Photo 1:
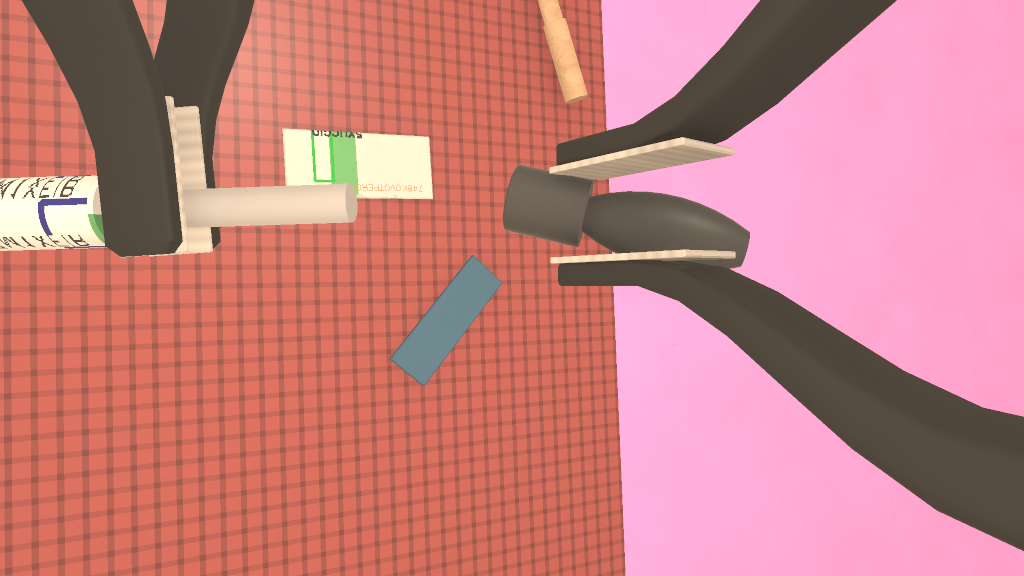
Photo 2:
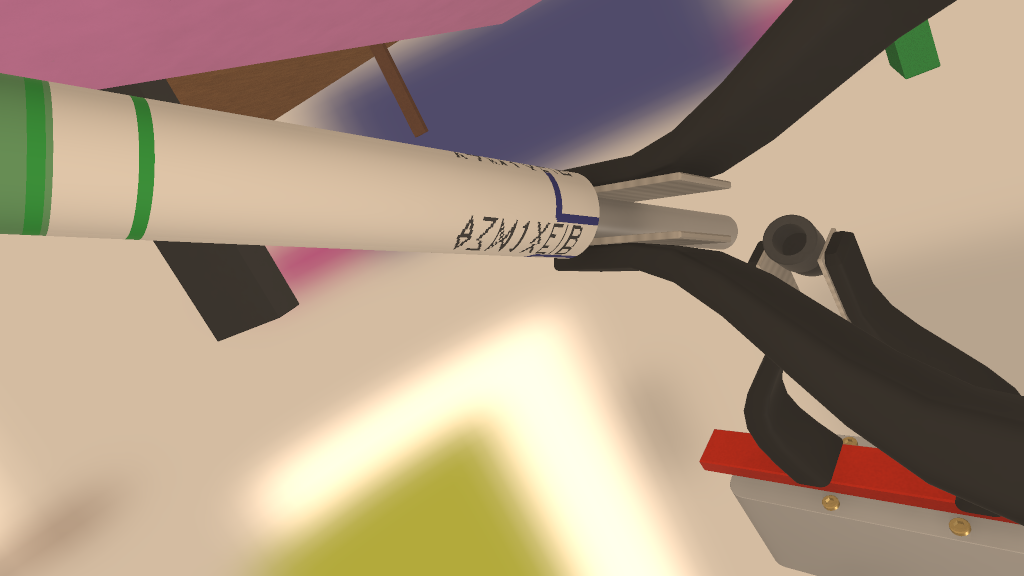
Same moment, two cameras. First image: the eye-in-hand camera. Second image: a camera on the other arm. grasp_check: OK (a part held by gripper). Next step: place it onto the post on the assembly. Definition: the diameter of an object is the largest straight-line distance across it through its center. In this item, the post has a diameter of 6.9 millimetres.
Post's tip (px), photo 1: [351, 203]
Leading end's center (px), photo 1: [511, 197]
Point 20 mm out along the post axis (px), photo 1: [463, 199]
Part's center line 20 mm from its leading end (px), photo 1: [624, 222]
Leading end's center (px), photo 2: [789, 239]
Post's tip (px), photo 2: [721, 232]
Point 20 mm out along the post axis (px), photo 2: [770, 237]
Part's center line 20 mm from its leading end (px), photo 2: [804, 253]
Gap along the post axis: 28.6 mm
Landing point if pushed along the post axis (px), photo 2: [721, 232]
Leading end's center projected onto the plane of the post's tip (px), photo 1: [351, 203]
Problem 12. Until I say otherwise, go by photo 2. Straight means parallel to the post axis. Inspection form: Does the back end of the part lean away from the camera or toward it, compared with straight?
The back end leans 14° away from the camera.
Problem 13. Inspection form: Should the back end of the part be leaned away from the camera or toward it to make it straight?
The back end should be leaned 14° toward the camera.
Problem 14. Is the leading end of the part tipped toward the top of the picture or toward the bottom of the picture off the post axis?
Up
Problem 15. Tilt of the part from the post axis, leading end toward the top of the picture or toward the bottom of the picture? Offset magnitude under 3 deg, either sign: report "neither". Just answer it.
Up
